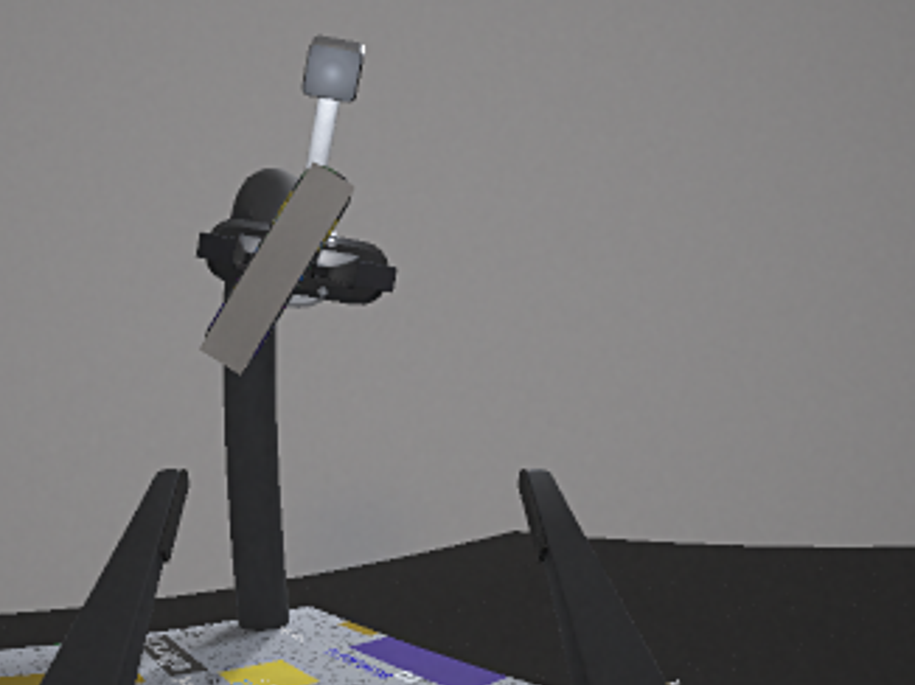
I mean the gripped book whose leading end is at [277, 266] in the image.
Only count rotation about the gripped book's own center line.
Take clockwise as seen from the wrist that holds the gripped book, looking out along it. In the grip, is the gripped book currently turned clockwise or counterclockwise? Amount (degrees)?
Counterclockwise, 21°
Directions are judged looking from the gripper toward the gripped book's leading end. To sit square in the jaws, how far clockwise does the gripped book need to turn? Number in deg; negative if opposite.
21
